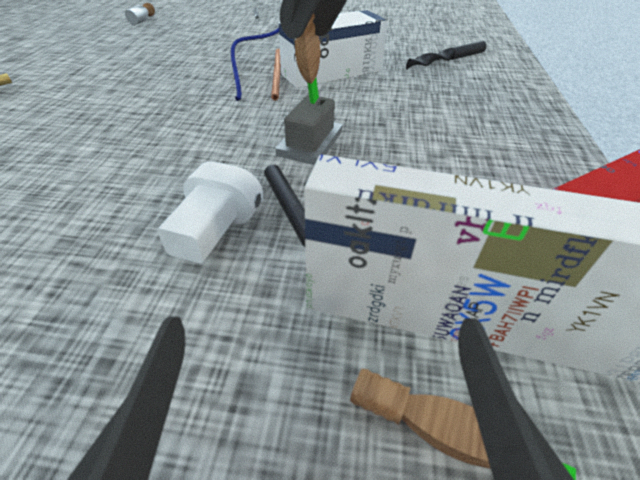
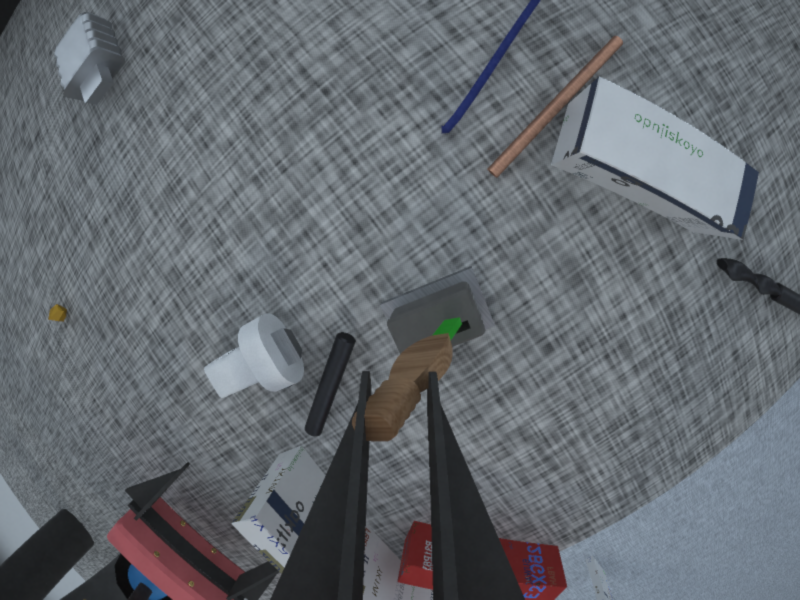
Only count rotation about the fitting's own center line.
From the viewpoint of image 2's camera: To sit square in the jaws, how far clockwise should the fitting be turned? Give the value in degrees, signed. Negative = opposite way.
21
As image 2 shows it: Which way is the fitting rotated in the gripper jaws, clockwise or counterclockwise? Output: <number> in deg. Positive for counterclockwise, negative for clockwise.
21
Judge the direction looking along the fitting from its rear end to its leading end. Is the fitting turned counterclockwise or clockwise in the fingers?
Counterclockwise
